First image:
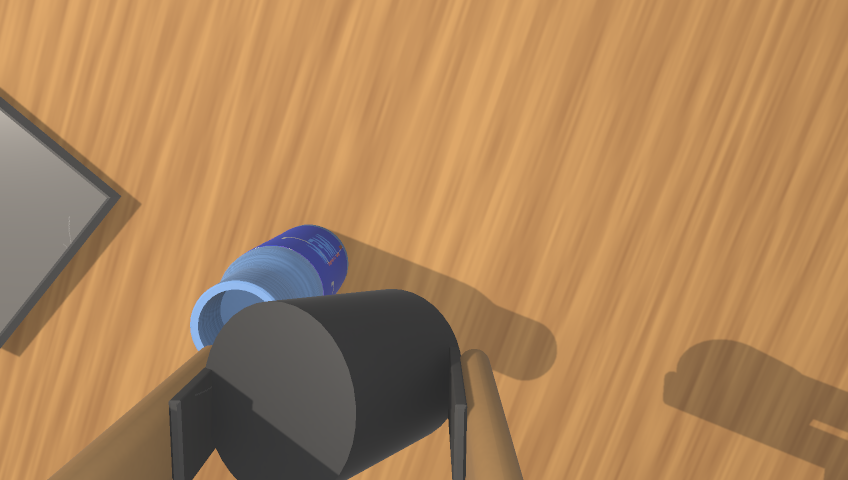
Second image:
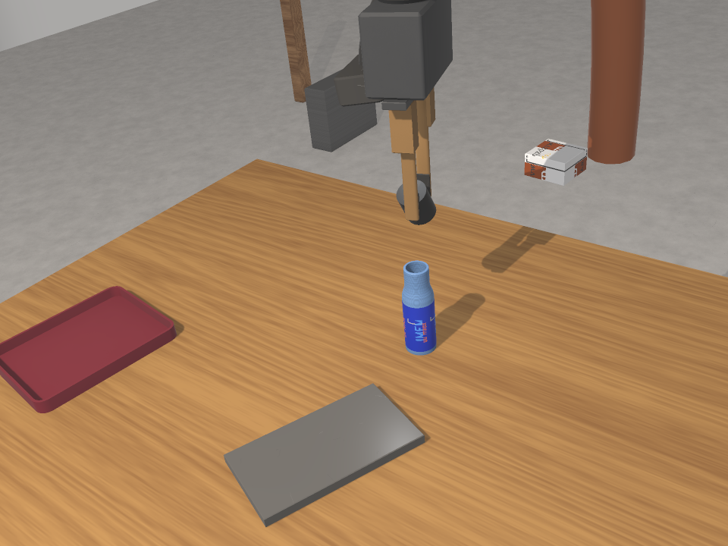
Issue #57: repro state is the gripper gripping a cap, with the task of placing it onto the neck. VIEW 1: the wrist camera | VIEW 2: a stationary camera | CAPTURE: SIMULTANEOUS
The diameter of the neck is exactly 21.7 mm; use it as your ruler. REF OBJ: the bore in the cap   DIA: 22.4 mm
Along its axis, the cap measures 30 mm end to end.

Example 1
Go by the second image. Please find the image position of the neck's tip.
(416, 267)
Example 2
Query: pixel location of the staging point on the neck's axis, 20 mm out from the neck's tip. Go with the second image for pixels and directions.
(414, 247)
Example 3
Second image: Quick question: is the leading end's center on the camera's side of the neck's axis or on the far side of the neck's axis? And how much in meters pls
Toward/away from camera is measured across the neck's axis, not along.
0.0368 m to the far side
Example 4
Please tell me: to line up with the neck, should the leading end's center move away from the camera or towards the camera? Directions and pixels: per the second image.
towards
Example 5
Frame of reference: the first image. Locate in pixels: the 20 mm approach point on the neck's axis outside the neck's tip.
(205, 356)
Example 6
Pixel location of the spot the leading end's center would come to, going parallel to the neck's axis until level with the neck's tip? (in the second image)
(423, 244)
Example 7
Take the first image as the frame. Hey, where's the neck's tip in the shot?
(237, 328)
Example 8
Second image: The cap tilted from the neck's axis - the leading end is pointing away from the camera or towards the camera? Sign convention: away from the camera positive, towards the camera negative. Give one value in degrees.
26
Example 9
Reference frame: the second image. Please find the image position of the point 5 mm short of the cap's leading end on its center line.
(420, 209)
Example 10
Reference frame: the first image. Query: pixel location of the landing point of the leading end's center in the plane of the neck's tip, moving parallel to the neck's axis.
(403, 316)
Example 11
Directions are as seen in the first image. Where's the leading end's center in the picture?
(394, 364)
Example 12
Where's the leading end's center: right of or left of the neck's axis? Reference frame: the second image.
right
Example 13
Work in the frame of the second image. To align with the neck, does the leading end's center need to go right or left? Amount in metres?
0.0077 m left
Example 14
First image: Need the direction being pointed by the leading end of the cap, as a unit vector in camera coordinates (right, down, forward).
[0.48, 0.02, 0.88]
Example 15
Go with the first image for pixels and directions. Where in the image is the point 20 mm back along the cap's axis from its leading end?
(322, 386)
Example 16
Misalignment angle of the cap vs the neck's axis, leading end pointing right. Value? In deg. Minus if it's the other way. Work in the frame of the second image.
15
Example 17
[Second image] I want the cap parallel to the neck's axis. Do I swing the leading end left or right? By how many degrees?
15° left
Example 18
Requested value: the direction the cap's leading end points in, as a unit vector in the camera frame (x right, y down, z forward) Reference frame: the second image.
[0.35, 0.48, 0.80]
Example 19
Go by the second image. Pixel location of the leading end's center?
(421, 212)
